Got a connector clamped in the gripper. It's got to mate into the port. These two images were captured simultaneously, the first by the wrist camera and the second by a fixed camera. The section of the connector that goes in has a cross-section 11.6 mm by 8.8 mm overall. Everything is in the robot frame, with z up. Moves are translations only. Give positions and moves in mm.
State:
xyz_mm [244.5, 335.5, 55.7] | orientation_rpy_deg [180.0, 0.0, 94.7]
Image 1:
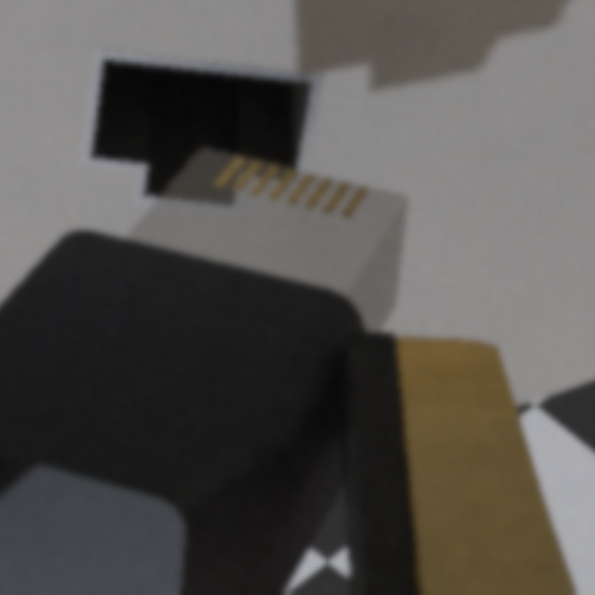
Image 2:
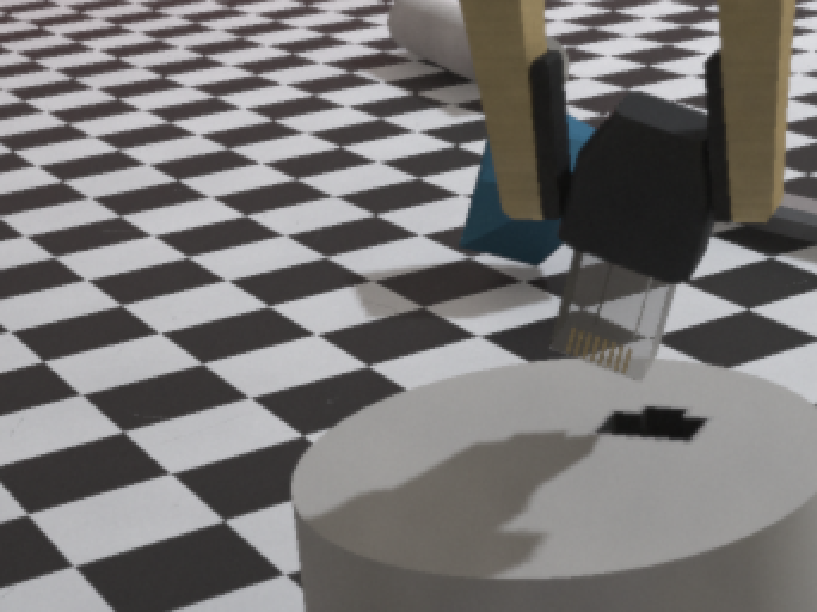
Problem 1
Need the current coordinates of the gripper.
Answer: [244.5, 335.5, 55.7]
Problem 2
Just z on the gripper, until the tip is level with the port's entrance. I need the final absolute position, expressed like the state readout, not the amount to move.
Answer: [244.5, 335.5, 46.9]
